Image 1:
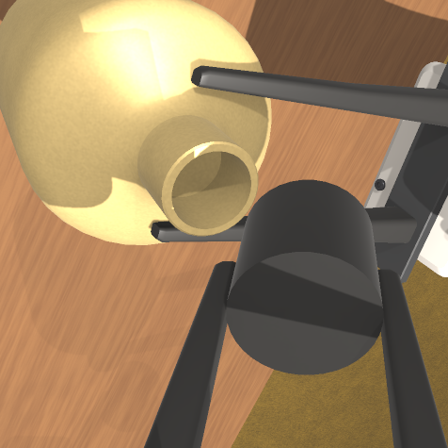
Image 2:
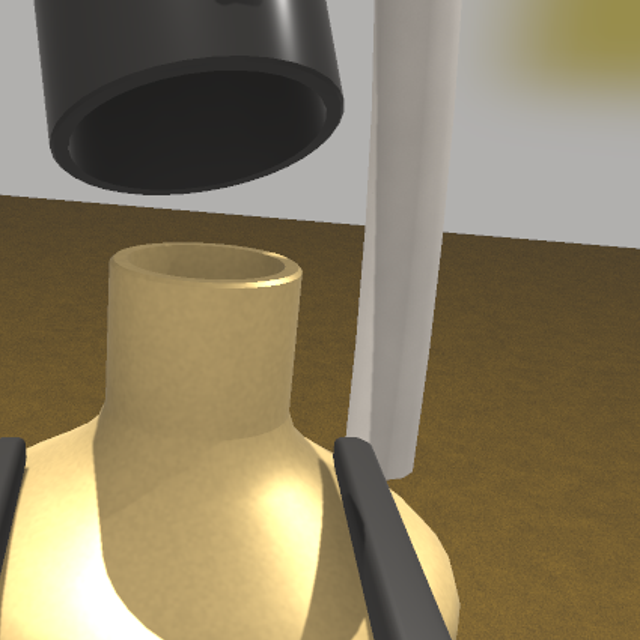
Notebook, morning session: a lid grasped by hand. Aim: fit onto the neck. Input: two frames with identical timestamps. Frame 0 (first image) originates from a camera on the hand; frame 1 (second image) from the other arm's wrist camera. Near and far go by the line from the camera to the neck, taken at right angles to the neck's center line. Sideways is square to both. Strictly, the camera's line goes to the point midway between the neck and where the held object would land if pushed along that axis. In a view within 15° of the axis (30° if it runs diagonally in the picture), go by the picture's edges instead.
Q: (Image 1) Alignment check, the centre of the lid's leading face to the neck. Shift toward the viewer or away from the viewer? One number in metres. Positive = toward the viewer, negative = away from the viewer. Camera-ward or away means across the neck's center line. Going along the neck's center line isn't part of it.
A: 0.0152

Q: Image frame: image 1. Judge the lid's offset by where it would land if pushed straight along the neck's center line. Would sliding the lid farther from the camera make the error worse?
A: Yes

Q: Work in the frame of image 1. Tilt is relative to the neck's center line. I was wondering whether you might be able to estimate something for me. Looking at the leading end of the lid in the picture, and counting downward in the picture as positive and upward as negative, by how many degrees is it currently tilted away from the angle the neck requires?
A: -25°

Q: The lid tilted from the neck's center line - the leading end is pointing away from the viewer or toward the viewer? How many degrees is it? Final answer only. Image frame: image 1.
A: 21° away

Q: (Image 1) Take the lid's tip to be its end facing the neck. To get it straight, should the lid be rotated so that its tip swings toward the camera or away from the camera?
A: Toward the camera
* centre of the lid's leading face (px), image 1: x=308, y=236
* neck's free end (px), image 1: x=212, y=191
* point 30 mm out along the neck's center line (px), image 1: x=277, y=261
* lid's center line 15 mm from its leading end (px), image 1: x=306, y=278
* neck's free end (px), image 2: x=206, y=260
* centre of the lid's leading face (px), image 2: x=197, y=137
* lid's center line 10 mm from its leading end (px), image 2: x=183, y=41
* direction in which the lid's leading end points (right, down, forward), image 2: [0.13, 0.97, -0.20]
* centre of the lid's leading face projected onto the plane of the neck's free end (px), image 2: x=188, y=296
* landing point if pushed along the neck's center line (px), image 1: x=275, y=206

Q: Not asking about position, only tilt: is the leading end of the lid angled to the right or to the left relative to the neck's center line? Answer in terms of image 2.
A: right

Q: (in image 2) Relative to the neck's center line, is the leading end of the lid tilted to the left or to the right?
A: right
